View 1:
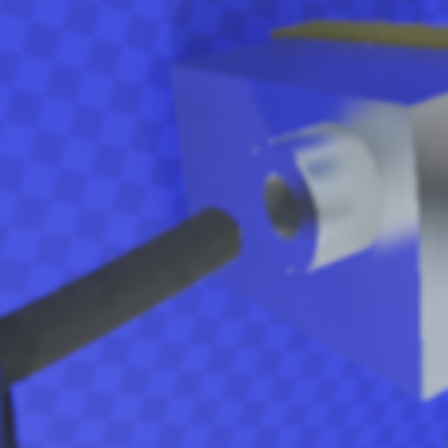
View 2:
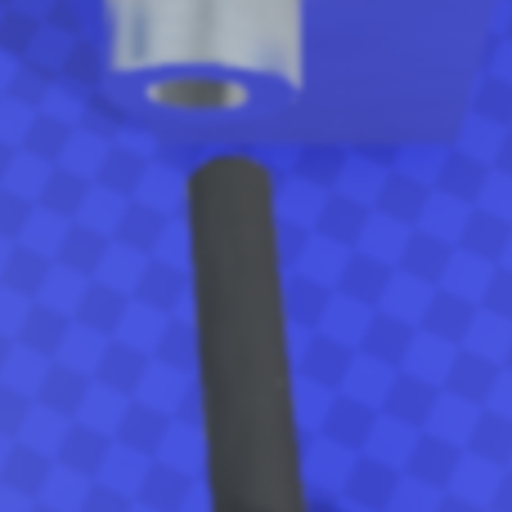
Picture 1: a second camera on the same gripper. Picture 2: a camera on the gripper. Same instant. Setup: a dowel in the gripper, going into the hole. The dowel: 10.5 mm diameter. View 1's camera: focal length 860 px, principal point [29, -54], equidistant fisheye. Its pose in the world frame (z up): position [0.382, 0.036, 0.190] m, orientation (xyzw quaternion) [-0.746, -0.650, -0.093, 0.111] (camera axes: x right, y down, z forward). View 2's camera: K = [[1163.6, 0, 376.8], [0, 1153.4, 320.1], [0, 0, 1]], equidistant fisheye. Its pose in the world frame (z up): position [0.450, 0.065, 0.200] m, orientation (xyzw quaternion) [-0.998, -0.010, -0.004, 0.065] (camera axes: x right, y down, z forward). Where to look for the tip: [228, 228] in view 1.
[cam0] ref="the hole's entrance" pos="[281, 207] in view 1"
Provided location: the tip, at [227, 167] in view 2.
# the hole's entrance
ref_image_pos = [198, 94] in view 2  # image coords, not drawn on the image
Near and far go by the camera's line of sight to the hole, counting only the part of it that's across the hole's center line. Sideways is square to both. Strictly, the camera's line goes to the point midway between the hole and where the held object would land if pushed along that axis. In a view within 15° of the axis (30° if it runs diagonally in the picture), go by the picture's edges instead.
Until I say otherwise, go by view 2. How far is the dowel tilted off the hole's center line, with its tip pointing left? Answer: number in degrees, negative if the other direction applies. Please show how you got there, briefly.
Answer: Tip at [227, 167]
30 mm back along its center line: [248, 407]
If it were straight, that would be at [222, 418]
The difference has a component of 24.0 px right
At about 8.88 px/mm, that's 24.0 / 8.88 = 2.7 mm
Its rear end leans asin(2.7 / 30) = 5° that way, so its tip points left
Final answer: 5
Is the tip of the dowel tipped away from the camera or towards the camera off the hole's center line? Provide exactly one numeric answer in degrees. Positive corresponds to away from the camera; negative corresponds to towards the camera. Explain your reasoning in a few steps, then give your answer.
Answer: If it were straight, the dowel would be seen about 75° from end-on
It's seen about 62° from end-on
Its rear end leans 75 - 62 = 13° towards the camera, so its tip points away from the camera
Final answer: 13
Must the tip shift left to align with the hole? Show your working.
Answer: Tip at [227, 167], hole at [198, 94]
Gap along the axis ≈ 7.4 mm
Pushed straight in, it lands at [229, 108]
Its miss has a component of 31.3 px right
Scale that way ≈ 8.43 px/mm
Offset = 31.3 / 8.43 = 3.7 mm
Final answer: yes
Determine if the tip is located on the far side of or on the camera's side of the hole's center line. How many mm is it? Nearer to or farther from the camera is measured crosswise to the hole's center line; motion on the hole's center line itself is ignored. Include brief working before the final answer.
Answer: View 2: tip at [227, 167], hole at [198, 94]
View 1: tip at [228, 228], hole at [281, 207]
Let g be the gap along the axis, d the offset away from view 2's camera, and s the offset to the right in view 2
s ≈ 3.7 mm
In view 2 it looks 8.7 mm out along the axis: 0.95 g + 0.32 d = 8.7
In view 1 it looks 0.6 mm across the axis (down is positive): -0.51 d + 0.86 s = 0.6
Solving: g = 7.5 mm, d = 5.1 mm
Final answer: far side, 5.1 mm
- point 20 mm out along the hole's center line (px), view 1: [174, 241]
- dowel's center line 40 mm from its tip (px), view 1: [30, 338]
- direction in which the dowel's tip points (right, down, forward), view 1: [0.84, -0.26, 0.49]
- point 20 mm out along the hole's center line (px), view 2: [192, 261]
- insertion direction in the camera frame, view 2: [0.00, -0.99, 0.13]
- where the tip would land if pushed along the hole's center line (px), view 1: [265, 216]
